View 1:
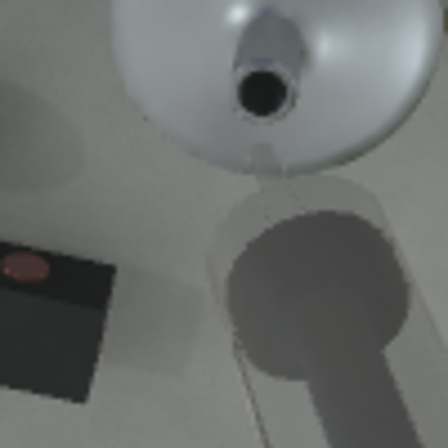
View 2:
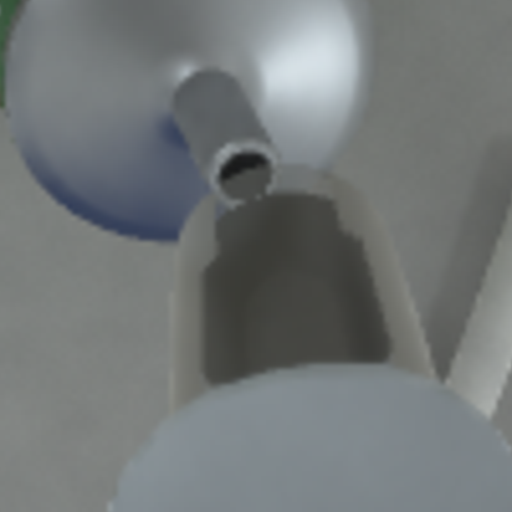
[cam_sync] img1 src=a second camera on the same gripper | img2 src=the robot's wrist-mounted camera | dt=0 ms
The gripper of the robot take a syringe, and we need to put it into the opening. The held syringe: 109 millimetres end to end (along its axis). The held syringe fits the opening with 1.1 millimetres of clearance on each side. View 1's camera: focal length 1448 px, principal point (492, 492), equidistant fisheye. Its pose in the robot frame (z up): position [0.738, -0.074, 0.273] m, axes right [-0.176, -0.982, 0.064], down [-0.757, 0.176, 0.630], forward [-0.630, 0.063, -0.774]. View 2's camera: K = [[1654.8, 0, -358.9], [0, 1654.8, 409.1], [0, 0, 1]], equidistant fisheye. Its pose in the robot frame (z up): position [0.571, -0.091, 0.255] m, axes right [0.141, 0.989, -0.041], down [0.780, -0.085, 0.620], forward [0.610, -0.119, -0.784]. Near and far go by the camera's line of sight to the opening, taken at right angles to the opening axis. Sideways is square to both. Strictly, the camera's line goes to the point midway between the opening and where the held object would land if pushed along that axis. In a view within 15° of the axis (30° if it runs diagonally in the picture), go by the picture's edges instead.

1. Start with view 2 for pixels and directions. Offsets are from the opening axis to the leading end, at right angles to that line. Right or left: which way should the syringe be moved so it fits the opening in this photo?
left
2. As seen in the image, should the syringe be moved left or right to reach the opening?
Left
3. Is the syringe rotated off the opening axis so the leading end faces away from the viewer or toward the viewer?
Away
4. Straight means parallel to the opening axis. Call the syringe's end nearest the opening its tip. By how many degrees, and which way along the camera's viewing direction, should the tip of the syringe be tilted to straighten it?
18.5° toward the camera
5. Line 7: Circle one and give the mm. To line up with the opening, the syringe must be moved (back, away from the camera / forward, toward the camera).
Back, away from the camera, 3 mm
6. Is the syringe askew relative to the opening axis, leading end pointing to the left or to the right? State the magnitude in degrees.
Right, 5.7 deg
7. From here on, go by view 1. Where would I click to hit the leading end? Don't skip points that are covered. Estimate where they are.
(262, 154)
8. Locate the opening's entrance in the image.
(262, 93)
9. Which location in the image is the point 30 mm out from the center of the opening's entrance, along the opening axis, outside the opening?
(242, 197)
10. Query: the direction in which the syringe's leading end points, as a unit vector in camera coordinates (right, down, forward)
[-0.33, -0.73, 0.60]
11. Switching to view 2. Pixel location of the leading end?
(275, 209)
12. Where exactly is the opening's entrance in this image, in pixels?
(245, 176)
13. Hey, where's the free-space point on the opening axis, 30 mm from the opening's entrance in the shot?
(320, 330)
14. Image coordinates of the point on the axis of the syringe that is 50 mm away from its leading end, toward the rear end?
(303, 405)
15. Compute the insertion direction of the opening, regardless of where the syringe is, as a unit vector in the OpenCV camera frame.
[0.04, -0.62, 0.78]
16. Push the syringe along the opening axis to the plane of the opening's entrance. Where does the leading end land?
(245, 152)
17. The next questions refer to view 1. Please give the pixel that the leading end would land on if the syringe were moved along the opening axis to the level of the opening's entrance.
(269, 114)
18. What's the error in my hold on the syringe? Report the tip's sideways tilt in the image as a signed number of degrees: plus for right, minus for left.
-17.9°
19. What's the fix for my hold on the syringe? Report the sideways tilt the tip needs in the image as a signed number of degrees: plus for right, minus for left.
17.9°
